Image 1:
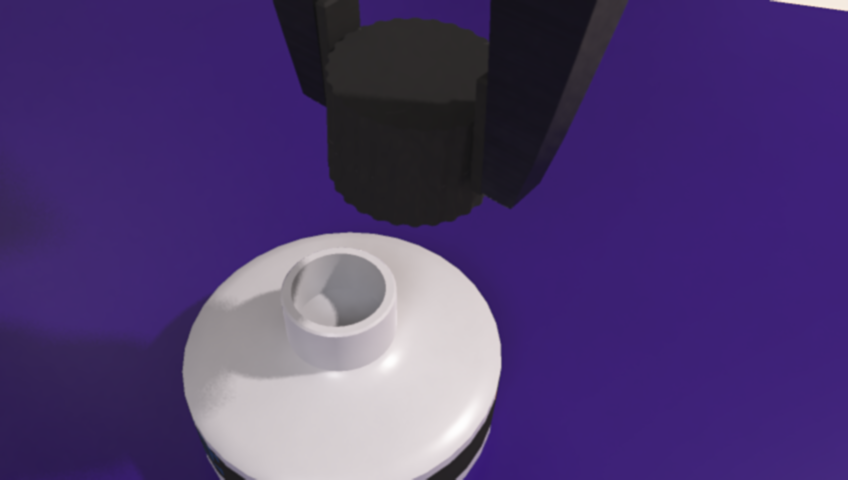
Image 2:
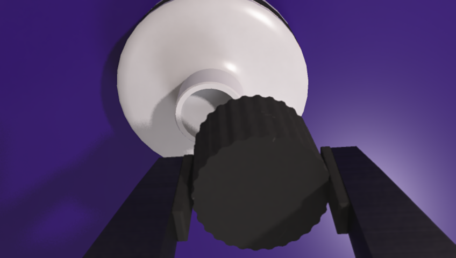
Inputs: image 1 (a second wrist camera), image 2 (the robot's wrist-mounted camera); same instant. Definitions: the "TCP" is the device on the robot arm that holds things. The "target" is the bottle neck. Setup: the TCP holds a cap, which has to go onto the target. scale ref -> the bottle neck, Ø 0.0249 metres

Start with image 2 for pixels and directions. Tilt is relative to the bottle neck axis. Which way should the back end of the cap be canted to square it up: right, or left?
It should be canted left.
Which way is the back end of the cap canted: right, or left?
It's canted right.
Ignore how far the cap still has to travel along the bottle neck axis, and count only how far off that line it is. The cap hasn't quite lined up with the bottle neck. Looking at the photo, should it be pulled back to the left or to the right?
It should be pulled back to the left.
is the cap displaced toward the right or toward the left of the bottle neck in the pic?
toward the right
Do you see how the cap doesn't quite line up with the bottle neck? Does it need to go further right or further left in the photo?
It needs to go further left.
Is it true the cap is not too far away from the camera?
Yes
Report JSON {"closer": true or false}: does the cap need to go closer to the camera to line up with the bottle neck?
{"closer": false}
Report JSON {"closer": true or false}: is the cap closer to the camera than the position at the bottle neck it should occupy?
{"closer": true}
